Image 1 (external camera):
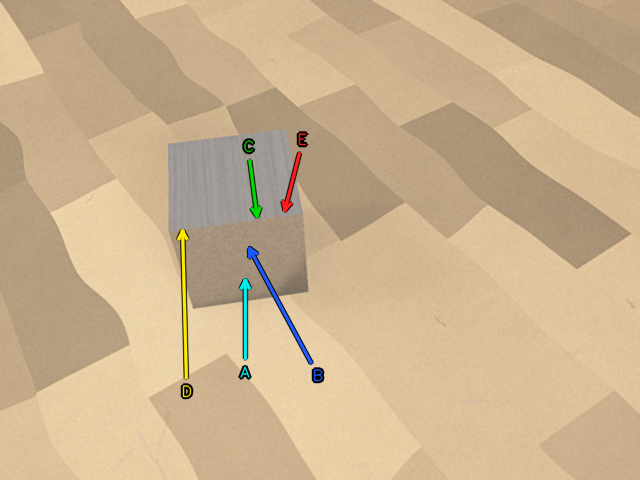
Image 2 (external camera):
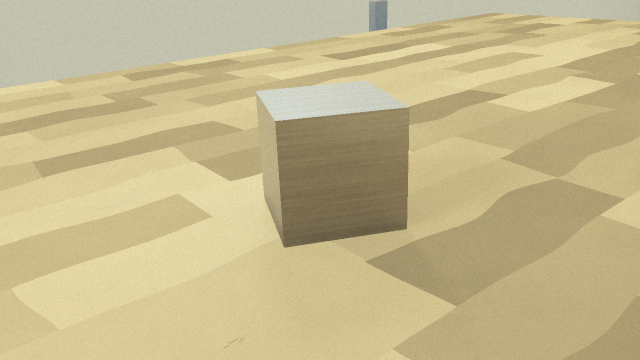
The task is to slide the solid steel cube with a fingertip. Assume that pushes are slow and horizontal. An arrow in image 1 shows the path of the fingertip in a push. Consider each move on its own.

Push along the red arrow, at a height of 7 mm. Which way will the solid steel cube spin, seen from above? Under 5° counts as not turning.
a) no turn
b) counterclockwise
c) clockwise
c

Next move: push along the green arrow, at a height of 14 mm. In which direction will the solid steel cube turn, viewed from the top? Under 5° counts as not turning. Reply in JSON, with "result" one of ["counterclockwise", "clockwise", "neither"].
{"result": "clockwise"}
